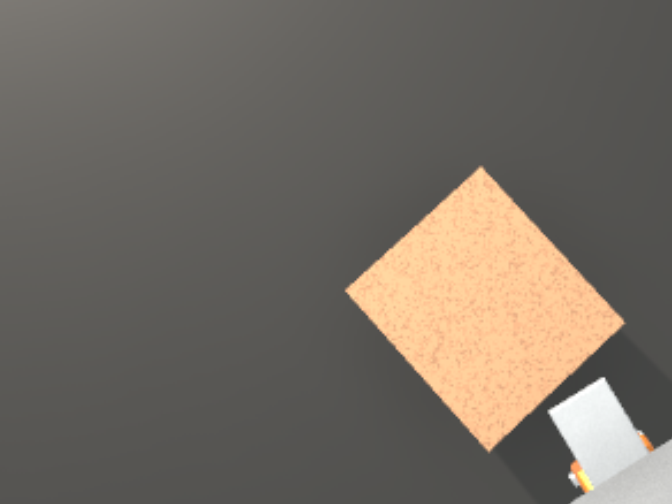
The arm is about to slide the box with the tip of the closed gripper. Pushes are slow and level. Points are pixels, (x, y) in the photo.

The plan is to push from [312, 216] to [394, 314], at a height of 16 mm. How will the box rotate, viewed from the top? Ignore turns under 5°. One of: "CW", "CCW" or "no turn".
CCW
